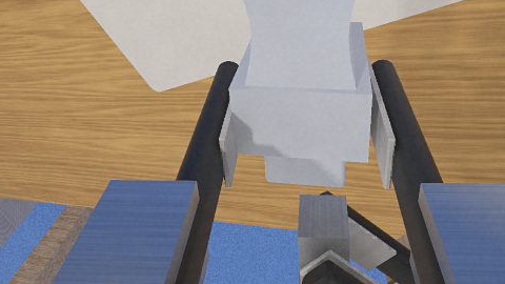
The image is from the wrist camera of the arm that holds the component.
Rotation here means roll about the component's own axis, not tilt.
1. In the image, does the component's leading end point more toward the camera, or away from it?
Away

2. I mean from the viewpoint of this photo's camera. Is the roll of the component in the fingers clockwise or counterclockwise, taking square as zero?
Clockwise

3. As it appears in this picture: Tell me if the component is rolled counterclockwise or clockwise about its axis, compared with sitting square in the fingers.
Clockwise

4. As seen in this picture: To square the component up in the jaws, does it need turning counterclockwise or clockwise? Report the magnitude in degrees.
Counterclockwise, 5 degrees

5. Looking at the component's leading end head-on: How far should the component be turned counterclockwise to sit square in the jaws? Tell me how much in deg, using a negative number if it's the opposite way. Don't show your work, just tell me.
-5
